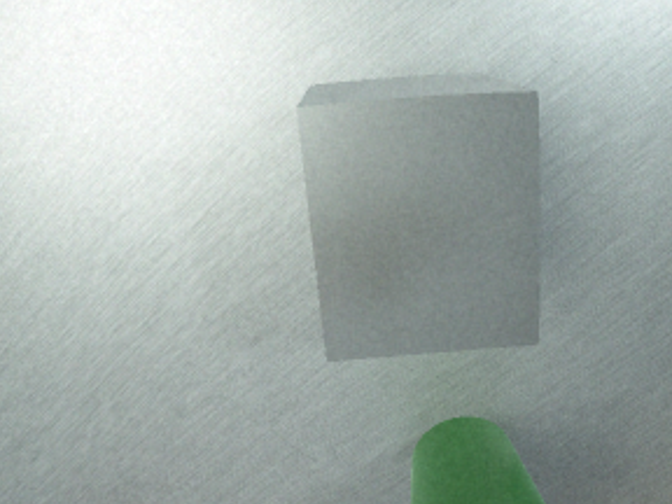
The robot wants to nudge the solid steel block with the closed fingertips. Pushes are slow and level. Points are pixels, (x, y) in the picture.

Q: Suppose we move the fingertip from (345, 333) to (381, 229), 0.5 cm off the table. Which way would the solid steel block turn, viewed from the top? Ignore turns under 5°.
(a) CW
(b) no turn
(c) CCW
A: b

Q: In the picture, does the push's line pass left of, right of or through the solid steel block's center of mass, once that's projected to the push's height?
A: Through it

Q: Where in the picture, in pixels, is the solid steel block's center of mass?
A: (413, 196)
